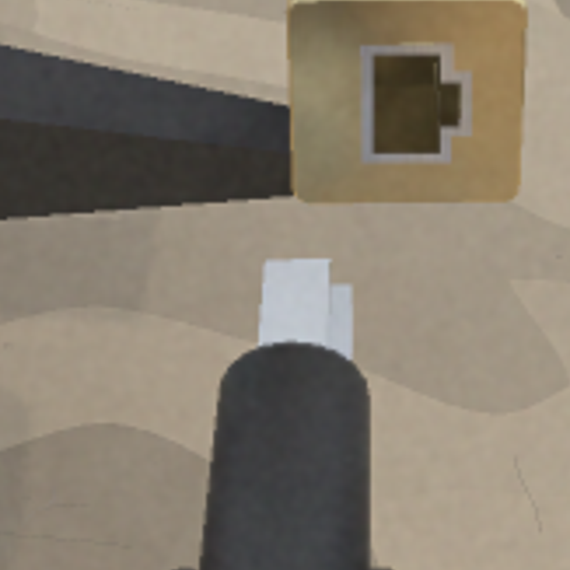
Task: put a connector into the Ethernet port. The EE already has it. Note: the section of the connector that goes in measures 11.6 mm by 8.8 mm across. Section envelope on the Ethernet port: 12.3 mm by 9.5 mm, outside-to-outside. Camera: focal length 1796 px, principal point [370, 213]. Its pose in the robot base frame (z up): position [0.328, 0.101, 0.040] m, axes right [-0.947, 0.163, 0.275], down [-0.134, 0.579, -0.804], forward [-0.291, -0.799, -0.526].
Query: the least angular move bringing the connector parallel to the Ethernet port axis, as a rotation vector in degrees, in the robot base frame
[0, 0, 0]
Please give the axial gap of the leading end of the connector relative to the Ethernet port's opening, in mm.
16.3 mm
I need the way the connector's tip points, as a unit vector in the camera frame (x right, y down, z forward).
[0.00, -0.55, 0.83]
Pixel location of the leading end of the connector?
[299, 303]
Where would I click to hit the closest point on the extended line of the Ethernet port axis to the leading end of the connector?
[409, 187]
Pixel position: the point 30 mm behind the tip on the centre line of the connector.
[288, 501]
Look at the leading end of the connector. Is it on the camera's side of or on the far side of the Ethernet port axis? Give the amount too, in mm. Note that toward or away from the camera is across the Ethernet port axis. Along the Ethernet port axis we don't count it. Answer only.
Far side, 14.7 mm
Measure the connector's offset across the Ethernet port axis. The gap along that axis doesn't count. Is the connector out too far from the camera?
Yes
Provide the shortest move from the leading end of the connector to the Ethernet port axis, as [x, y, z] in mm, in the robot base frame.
[-6.7, 1.3, 17.0]
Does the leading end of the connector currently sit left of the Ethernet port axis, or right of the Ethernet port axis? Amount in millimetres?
Left, 11.0 mm
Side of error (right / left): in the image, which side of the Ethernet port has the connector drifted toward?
Left
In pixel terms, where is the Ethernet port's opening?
[406, 104]
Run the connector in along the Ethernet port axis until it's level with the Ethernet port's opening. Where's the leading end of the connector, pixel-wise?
[304, 217]
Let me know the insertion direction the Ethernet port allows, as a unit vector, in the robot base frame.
[-0.17, -0.99, 0.01]
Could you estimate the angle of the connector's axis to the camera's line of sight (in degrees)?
36.6 degrees
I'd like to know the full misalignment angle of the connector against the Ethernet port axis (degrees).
0.0 degrees
